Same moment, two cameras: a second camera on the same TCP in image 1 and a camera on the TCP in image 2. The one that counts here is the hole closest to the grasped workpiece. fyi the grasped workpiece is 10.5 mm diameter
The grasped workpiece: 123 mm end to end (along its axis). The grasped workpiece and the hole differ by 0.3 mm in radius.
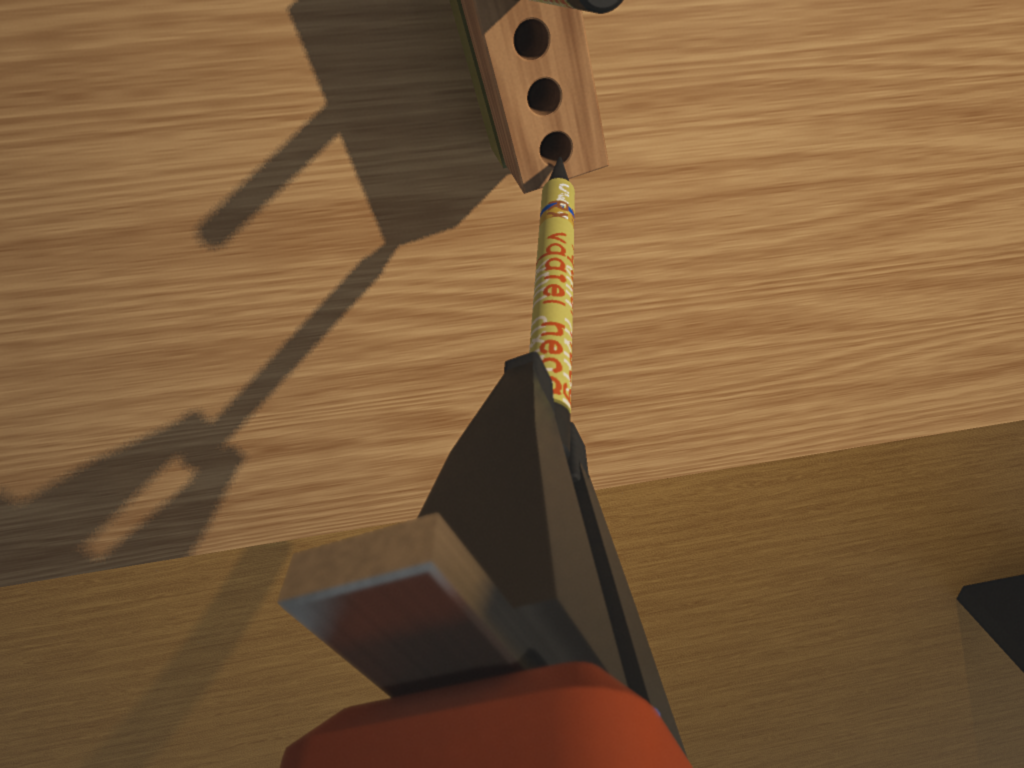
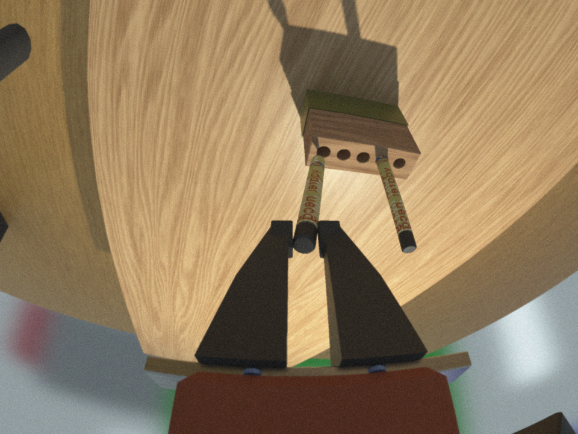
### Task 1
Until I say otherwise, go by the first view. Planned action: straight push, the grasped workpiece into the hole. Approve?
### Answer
Not yet. Tilt the grasped workpiece's rear end 13.6° to the right and 15.7° toward the top of the picture, pivoting on its leading end. Move the grasped workpiece 1 mm to the left and 3 mm toward the top of the picture. Then slide it straight in.
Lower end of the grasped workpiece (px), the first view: (559, 158)
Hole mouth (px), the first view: (555, 149)
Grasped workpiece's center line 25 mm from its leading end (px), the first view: (557, 199)
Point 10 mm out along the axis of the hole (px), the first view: (562, 156)
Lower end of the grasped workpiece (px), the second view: (319, 152)
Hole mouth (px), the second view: (323, 152)
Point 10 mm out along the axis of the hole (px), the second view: (324, 160)
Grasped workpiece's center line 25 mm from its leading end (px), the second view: (317, 163)
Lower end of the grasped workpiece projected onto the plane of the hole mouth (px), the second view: (319, 152)
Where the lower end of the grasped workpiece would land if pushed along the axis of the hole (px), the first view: (559, 158)
